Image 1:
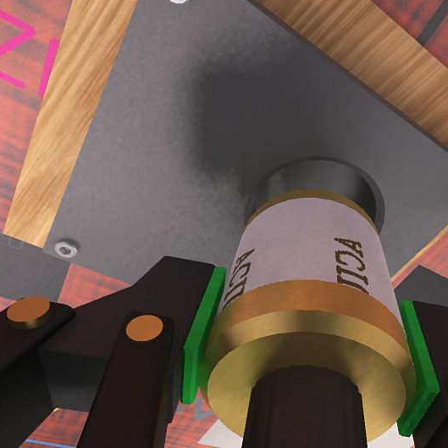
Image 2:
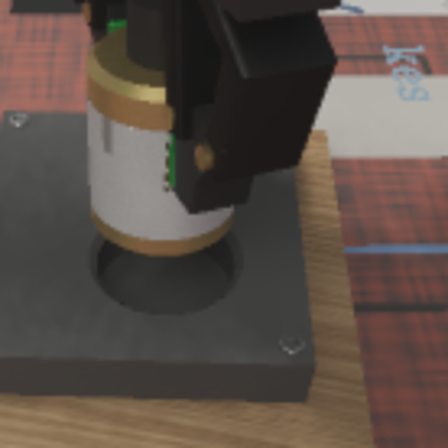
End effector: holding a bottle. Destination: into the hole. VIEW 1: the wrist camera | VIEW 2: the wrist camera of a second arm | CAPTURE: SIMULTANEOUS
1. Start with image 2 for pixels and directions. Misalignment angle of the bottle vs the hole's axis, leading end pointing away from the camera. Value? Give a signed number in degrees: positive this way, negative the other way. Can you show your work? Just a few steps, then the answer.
If it were straight, the bottle would be seen about 48° from end-on
It's seen about 55° from end-on
Its back end leans 55 - 48 = 7° away from the camera, so its leading end points toward the camera
Final answer: -7
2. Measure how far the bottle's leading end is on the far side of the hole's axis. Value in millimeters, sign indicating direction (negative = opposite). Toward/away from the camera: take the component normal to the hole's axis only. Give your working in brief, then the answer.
Image 2: leading end at (161, 218), hole at (165, 256)
Image 1: leading end at (310, 247), hole at (315, 221)
Let g be the gap along the axis, d the offset away from image 2's camera, and s the offset to the right in image 2
s ≈ -1.3 mm
In image 2 it looks 9.4 mm out along the axis: 0.71 g + 0.7 d = 9.4
In image 1 it looks 6.4 mm out along the axis: 0.58 g - 0.56 d - 0.6 s = 6.4
Solving: g = 11.4 mm, d = 1.8 mm
Final answer: 1.8
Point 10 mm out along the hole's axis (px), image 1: (318, 243)
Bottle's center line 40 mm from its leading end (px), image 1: (306, 392)
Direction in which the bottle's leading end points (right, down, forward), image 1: [0.03, -0.50, 0.86]
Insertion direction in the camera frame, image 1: [-0.07, -0.56, 0.82]
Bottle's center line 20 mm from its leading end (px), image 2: (164, 145)
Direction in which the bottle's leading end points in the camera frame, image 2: [-0.02, 0.68, 0.73]
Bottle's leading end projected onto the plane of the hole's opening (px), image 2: (161, 251)
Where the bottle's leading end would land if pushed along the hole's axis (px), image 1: (307, 221)
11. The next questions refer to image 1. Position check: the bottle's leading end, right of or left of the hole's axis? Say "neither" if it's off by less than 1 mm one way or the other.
Left
